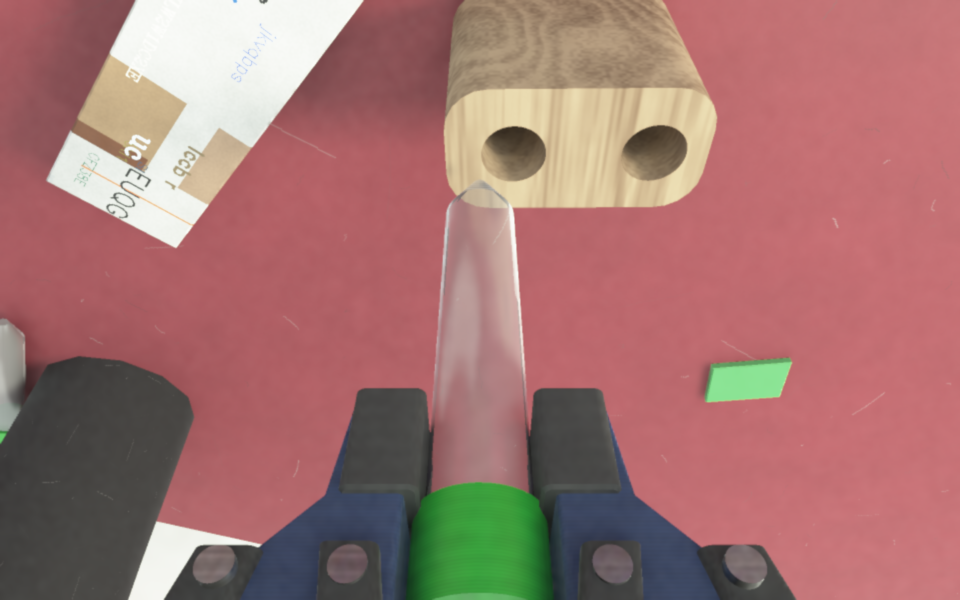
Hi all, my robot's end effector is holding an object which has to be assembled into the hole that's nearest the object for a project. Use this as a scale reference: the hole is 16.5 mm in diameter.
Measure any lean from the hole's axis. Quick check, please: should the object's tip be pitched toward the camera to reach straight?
Yes

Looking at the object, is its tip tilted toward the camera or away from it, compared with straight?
away

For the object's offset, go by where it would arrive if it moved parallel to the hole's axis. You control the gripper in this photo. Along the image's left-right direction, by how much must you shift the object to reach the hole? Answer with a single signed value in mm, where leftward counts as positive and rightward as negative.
-8.6 mm

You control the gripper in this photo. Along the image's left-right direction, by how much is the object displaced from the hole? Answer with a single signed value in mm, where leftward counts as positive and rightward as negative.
+8.6 mm

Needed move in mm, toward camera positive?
3.3 mm

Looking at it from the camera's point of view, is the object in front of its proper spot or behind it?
behind

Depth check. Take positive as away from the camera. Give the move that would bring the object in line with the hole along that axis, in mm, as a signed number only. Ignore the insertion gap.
-3.3
